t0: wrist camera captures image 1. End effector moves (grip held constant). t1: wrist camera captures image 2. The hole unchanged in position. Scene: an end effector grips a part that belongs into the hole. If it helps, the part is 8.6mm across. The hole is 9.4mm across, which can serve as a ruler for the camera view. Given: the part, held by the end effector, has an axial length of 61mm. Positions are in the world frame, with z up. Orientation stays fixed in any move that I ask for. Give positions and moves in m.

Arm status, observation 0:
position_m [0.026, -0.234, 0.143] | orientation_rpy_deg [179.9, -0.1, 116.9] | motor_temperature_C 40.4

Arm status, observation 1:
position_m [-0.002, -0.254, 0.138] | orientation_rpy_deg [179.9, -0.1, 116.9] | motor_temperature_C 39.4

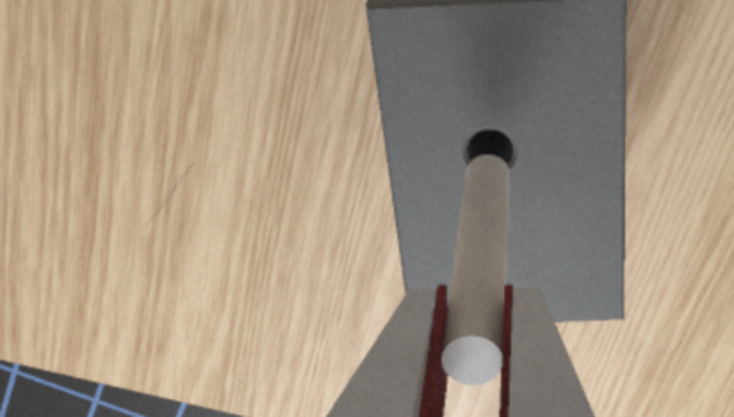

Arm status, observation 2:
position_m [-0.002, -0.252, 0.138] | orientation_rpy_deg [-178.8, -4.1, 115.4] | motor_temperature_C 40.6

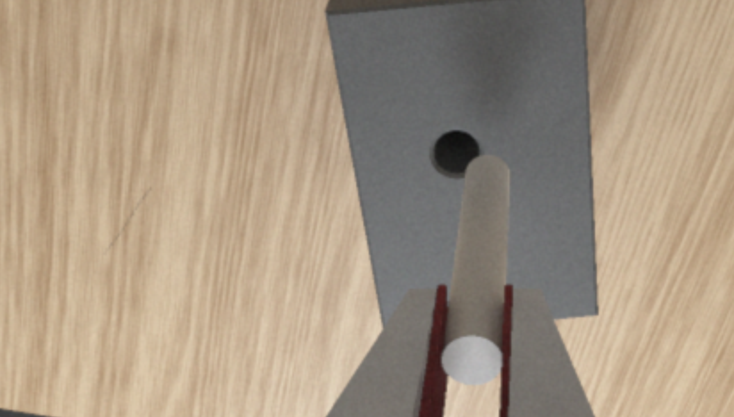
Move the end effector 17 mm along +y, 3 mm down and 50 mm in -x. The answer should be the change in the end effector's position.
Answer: [-0.050, 0.017, -0.003]
